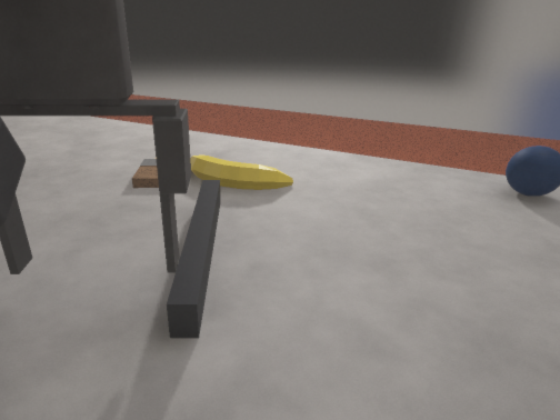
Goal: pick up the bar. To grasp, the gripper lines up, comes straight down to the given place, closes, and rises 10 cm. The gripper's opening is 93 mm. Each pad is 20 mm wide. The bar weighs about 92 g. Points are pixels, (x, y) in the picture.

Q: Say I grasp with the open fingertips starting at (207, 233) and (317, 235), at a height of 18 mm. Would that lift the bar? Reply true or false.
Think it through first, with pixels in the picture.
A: Way in: a finger hits the bar at (201, 220).
Answer: false
